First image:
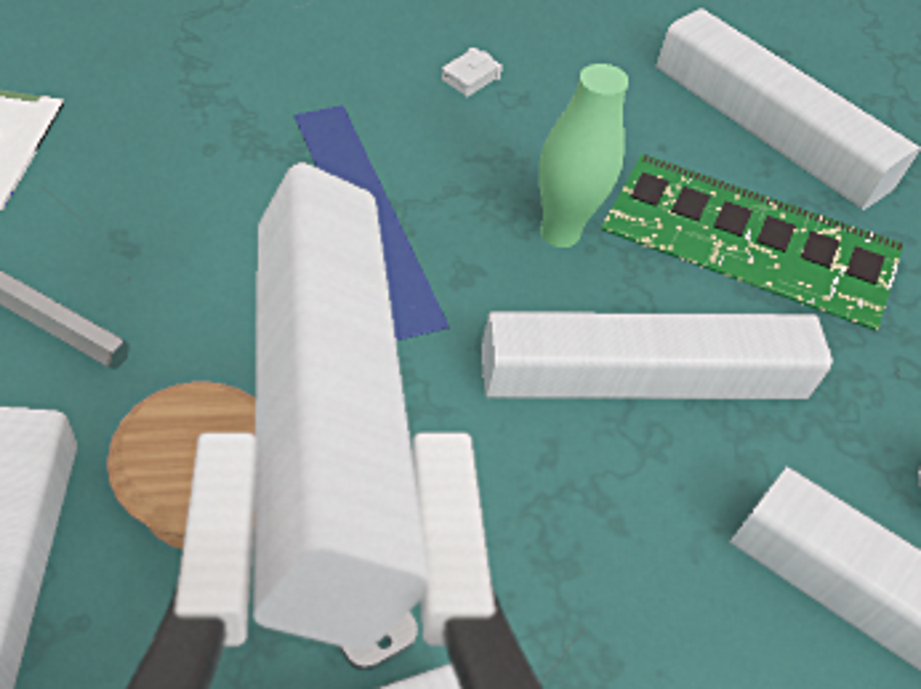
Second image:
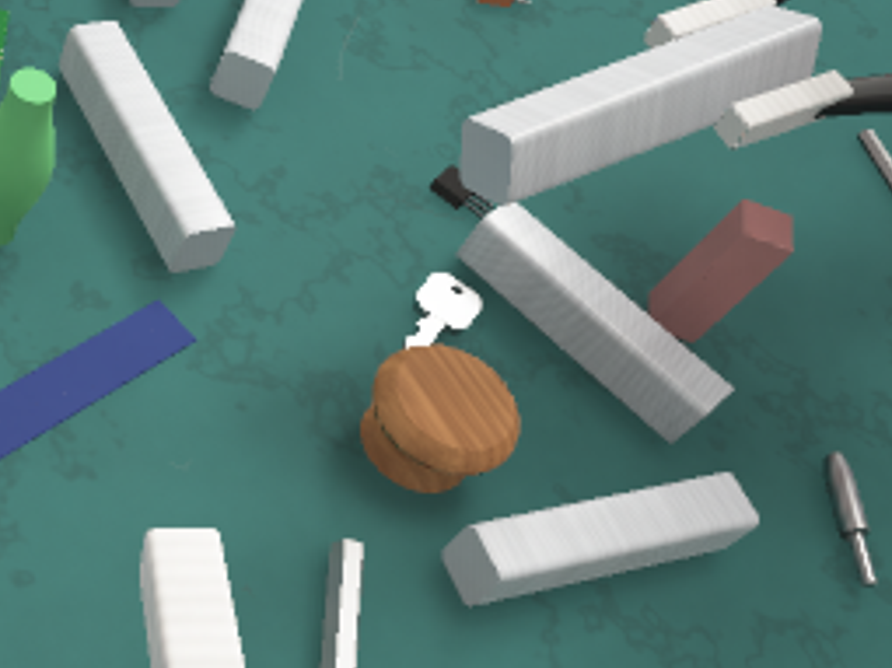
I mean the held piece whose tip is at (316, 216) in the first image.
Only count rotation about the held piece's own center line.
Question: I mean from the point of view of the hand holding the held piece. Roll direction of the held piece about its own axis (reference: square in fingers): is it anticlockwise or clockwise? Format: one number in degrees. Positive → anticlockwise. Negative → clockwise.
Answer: -28
